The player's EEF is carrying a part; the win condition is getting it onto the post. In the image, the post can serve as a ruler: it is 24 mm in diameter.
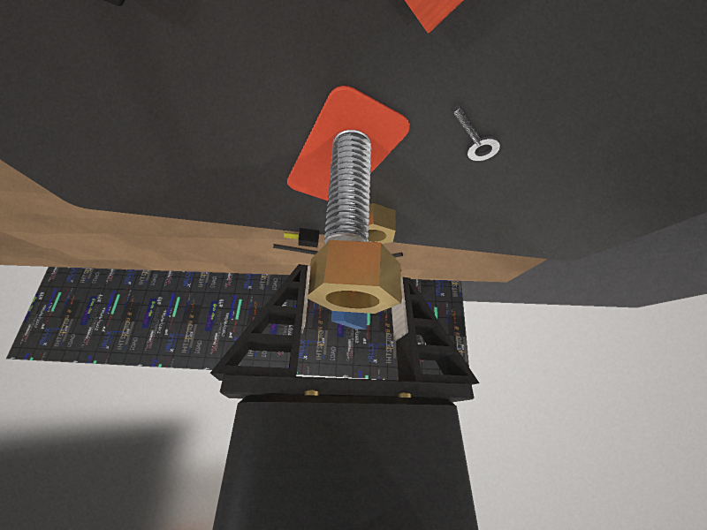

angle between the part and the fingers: 6 degrees
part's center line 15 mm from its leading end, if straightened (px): (354, 290)

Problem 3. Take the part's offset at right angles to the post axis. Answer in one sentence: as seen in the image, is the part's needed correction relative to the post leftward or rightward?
Its needed correction is leftward.

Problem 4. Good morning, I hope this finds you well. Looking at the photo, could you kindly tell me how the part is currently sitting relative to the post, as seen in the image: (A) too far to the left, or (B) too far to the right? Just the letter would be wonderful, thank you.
B
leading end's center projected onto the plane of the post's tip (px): (356, 241)
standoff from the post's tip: 10.6 mm
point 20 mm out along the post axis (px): (343, 281)
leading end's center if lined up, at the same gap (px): (344, 263)
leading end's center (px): (355, 261)

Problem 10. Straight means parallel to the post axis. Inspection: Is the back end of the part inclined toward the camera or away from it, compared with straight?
The back end is inclined 6° toward the camera.

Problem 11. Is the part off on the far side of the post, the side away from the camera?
No

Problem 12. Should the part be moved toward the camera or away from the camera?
away from the camera
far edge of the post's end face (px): (345, 252)
